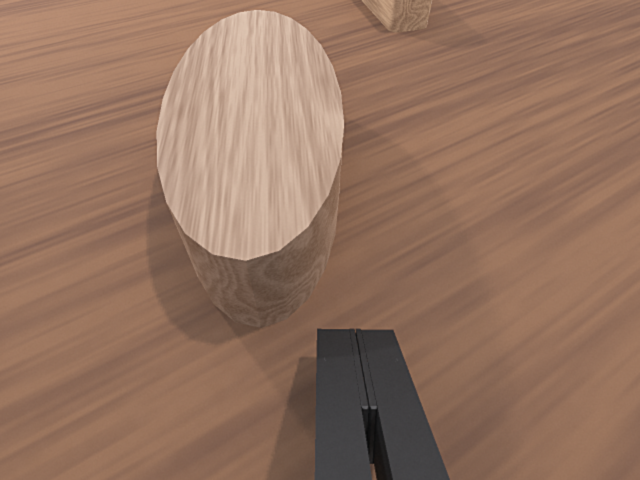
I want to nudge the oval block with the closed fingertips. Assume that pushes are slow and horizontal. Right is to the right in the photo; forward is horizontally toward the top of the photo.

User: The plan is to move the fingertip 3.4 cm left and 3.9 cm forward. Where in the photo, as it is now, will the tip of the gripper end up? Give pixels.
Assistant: (245, 235)

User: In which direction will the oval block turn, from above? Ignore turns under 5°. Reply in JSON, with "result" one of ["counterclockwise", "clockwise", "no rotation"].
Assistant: {"result": "clockwise"}

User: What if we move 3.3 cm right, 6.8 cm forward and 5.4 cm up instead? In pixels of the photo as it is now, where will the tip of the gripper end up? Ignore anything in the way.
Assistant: (478, 27)
